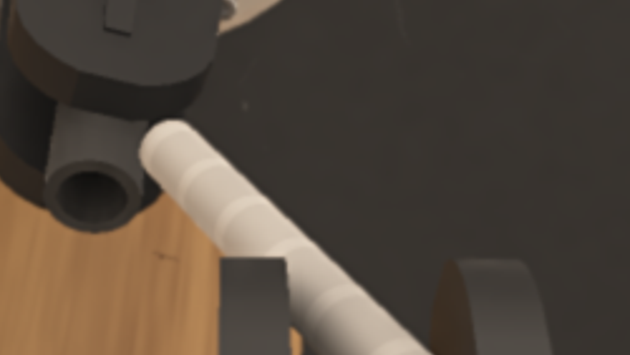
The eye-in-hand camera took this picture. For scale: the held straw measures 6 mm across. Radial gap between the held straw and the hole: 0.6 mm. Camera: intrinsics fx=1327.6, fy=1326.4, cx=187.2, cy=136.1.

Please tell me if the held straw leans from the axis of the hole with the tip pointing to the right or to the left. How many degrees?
Left, 24°

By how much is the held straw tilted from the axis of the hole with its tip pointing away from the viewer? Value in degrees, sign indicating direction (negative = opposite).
16

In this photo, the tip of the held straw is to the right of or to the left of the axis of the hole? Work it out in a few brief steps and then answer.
Tip at (168, 148), hole at (92, 197)
Gap along the axis ≈ 1.9 mm
Pushed straight in, it lands at (169, 136)
Its miss has a component of 71.0 px to the right
Scale that way ≈ 9.93 px/mm
Offset = 71.0 / 9.93 = 7.2 mm
Answer: Right

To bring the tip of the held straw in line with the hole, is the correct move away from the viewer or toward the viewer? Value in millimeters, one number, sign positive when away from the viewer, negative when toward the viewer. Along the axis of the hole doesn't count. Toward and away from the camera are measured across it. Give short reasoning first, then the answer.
Tip at (168, 148), hole at (92, 197)
Gap along the axis ≈ 1.9 mm
Pushed straight in, it lands at (169, 136)
Its miss has a component of 68.1 px toward the viewer
Scale that way ≈ 7.54 px/mm
Offset = 68.1 / 7.54 = 9.0 mm
Answer: 9.0

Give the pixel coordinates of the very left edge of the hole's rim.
(56, 194)

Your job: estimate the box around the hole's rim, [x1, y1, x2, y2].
[57, 171, 127, 223]

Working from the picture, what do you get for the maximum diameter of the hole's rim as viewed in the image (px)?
70 px

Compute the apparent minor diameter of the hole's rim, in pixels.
52 px
